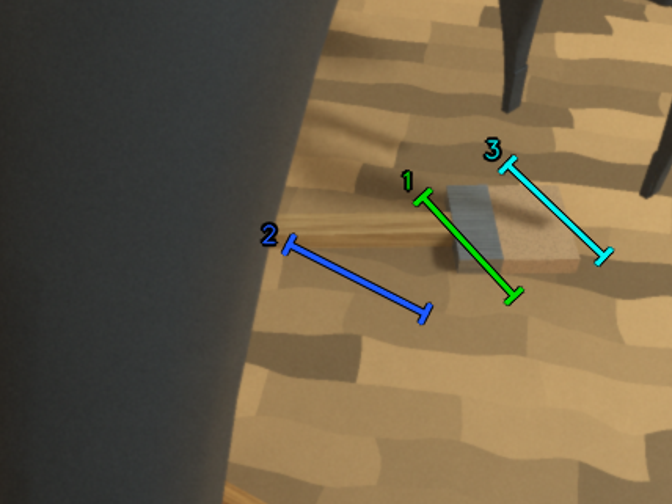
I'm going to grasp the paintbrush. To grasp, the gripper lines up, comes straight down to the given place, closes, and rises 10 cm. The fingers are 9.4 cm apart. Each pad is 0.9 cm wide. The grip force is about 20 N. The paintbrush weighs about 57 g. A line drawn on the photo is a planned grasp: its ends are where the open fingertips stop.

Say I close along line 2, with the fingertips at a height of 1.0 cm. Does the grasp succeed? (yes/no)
no
